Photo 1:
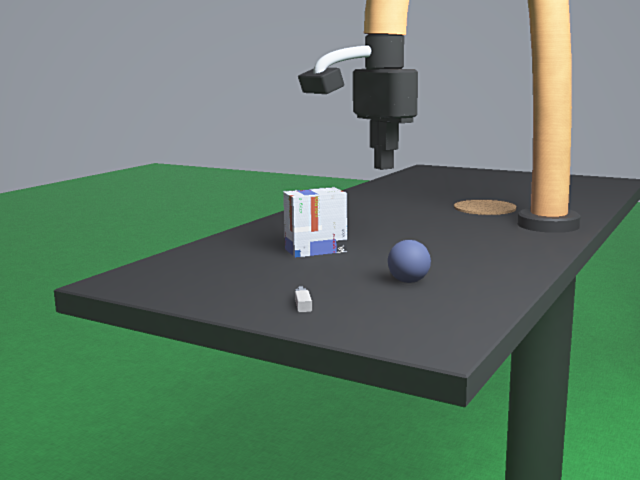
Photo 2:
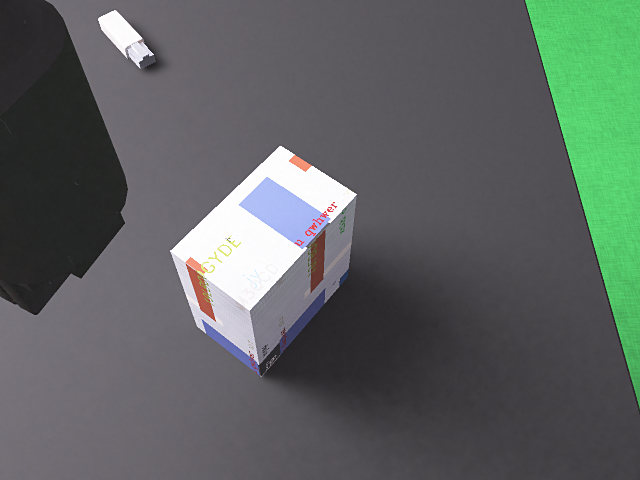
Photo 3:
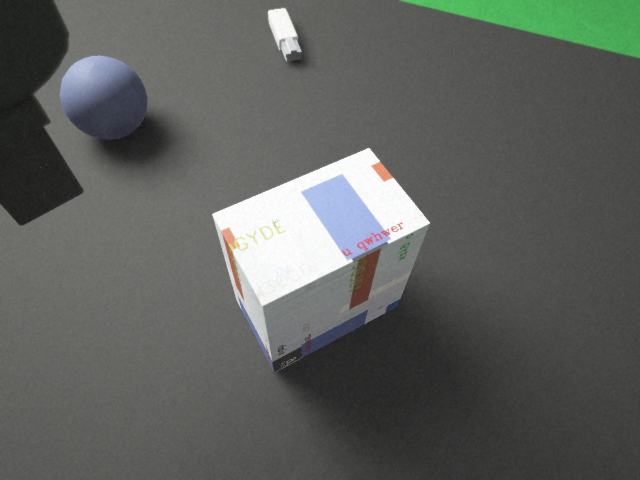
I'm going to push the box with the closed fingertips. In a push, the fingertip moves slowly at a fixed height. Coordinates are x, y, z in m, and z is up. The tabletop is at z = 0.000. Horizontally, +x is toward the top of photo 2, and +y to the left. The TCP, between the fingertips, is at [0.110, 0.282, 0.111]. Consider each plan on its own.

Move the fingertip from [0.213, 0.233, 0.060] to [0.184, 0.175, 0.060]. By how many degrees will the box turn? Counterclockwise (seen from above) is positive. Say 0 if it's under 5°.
-45

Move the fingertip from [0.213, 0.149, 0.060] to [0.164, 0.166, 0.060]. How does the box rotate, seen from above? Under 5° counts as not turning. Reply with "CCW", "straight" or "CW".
CW

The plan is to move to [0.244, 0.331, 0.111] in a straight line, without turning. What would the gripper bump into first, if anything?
Nothing

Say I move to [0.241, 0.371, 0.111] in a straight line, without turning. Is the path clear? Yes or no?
Yes
